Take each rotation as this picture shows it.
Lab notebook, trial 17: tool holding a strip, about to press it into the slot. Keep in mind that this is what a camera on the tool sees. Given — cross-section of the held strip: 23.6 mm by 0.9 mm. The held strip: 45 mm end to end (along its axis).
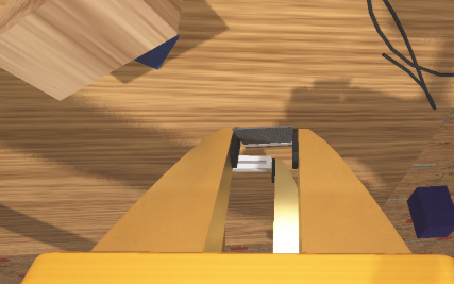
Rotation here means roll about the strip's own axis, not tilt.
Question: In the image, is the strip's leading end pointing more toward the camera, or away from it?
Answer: away
